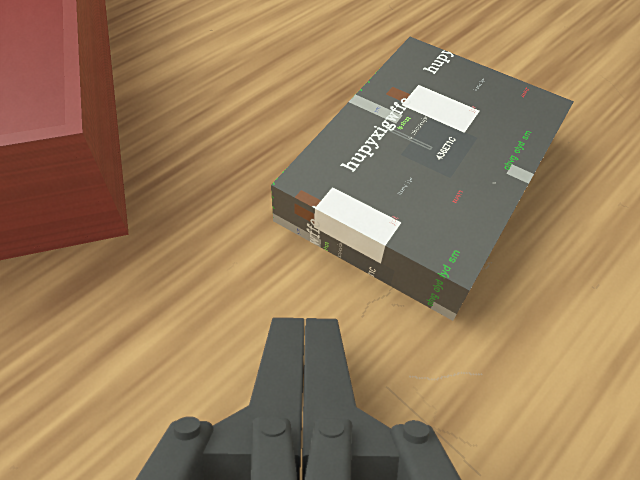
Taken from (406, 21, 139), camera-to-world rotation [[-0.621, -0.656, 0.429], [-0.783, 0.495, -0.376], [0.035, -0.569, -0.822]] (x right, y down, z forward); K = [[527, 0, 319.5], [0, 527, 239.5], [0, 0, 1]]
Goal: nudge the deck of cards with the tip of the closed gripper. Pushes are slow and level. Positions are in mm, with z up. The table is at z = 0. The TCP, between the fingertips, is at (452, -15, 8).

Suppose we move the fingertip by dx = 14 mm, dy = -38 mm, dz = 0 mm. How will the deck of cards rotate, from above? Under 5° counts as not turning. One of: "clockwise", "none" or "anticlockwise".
none

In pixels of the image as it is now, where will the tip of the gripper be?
(375, 234)

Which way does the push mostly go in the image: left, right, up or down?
up

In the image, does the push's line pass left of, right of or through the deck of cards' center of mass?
Through it

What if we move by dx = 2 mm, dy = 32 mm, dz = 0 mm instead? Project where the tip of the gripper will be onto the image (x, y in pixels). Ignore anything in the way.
(195, 405)

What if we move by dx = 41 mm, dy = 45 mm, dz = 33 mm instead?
(25, 253)
